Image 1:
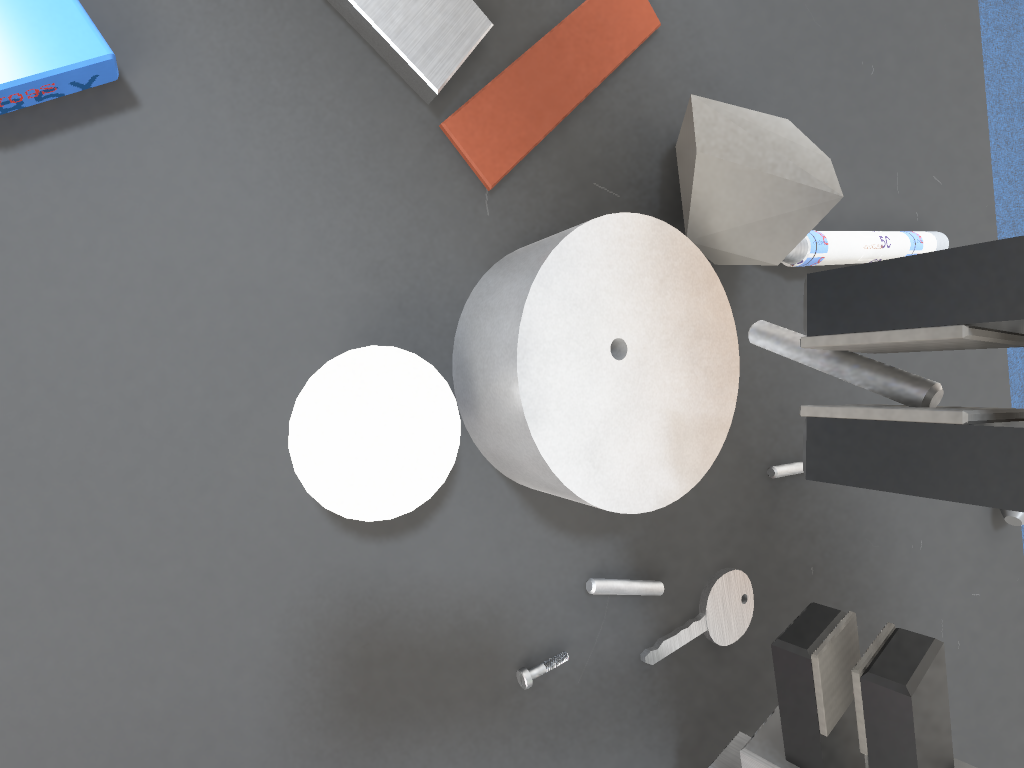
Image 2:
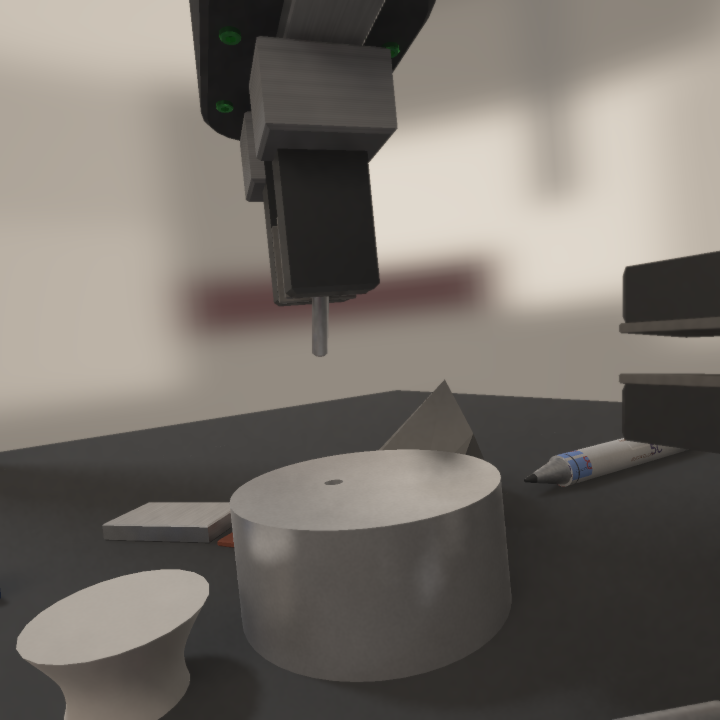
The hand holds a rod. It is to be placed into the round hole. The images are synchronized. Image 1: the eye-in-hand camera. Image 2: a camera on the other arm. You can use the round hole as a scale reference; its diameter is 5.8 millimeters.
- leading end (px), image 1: [754, 330]
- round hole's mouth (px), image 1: [618, 349]
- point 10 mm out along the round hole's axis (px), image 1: [647, 346]
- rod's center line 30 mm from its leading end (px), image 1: [916, 392]
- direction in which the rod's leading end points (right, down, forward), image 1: [-0.49, -0.39, 0.78]
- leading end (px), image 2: [319, 354]
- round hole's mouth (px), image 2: [333, 482]
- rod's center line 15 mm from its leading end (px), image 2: [320, 307]
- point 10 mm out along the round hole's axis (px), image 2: [330, 449]
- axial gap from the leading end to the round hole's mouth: 0.0388 m
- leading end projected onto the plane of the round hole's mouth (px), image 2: [332, 481]
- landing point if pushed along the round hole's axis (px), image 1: [618, 343]

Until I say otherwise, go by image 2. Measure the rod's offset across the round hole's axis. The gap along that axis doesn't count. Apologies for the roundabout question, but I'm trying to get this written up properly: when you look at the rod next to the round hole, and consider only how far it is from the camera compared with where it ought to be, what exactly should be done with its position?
Move it closer to the camera

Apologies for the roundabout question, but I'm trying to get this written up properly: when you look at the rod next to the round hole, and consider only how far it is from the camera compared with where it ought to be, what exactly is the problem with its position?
It's too far from the camera

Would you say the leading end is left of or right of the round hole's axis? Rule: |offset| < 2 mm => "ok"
ok

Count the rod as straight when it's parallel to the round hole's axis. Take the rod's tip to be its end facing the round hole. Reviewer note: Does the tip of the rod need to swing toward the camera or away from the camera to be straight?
The tip needs to swing 22° toward the camera.

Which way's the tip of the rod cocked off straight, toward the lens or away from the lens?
Away
